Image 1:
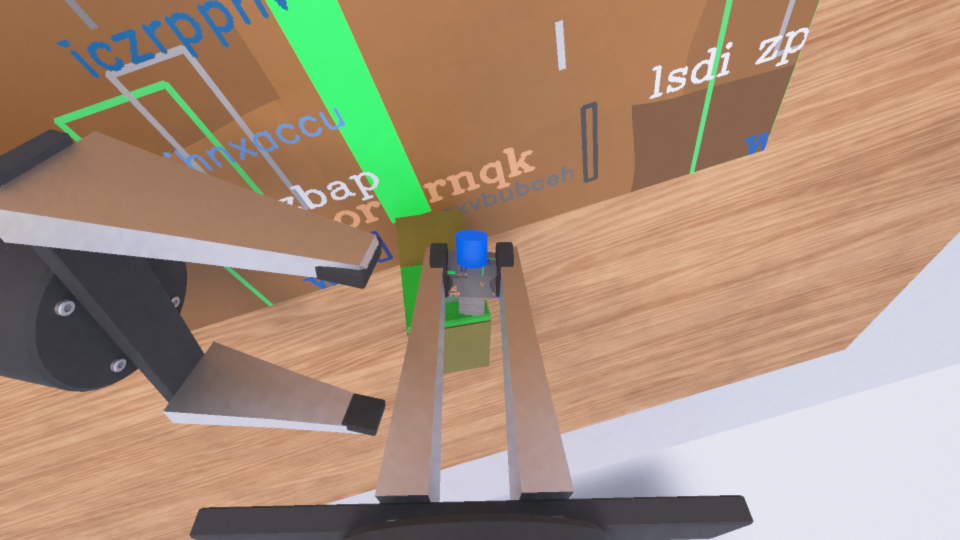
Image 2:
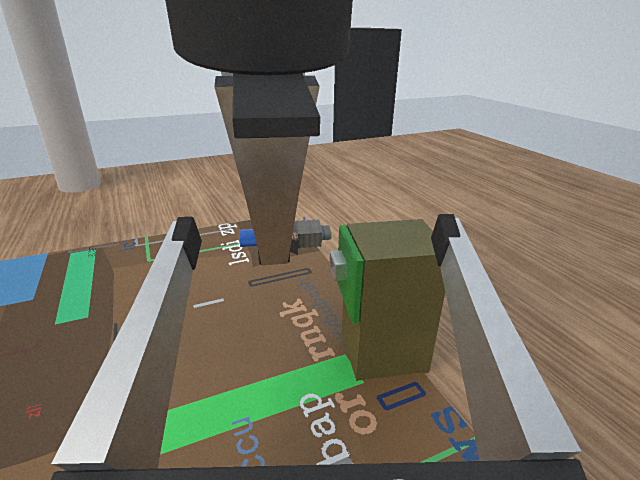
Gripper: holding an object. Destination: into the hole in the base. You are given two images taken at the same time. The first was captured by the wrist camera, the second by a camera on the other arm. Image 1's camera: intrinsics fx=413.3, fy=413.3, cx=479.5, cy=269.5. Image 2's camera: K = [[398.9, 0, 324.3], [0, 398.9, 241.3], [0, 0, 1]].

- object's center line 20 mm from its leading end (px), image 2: (291,234)
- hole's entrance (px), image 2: (332,265)
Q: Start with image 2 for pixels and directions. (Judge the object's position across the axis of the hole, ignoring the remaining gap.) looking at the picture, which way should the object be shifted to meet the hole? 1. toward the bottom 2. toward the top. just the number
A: 1
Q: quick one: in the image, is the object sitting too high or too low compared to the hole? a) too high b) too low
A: a
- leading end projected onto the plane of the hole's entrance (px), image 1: (472,311)
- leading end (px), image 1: (472,310)
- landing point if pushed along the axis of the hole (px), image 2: (330,232)
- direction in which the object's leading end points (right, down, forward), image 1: [-0.01, 0.65, 0.76]
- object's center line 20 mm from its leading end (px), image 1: (472,282)
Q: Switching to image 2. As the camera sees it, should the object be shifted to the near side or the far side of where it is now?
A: the far side
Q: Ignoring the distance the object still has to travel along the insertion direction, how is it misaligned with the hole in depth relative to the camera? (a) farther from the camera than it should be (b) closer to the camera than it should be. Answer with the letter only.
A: b
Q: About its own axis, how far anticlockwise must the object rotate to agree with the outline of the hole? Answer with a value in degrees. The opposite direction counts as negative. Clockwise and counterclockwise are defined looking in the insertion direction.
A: +15
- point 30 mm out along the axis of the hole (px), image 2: (274,270)
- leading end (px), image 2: (330,232)
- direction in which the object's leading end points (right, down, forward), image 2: [0.98, -0.07, 0.16]
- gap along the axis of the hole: 0 mm
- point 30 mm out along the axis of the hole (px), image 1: (448,237)
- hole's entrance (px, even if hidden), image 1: (451,284)
